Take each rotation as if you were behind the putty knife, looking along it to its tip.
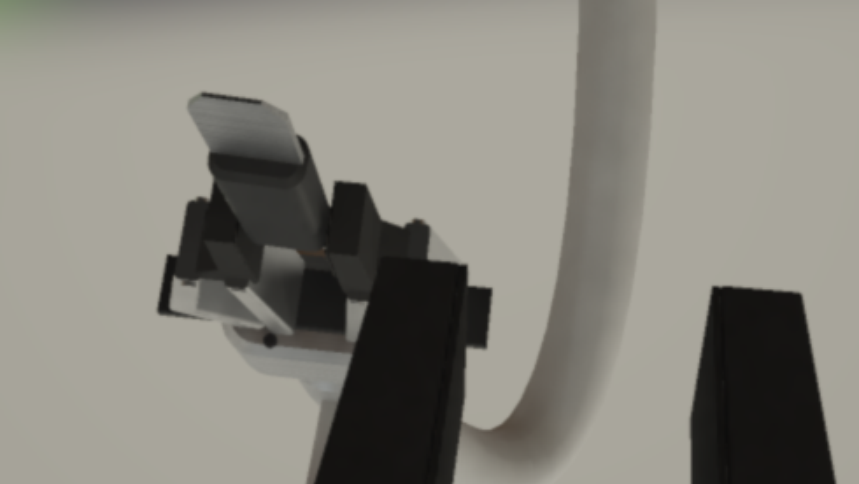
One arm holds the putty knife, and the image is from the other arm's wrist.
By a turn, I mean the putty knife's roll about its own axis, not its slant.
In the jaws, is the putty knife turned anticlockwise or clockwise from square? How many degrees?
2.4° anticlockwise
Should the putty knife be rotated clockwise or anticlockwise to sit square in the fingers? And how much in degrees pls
2.4° clockwise
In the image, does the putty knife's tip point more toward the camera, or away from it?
toward
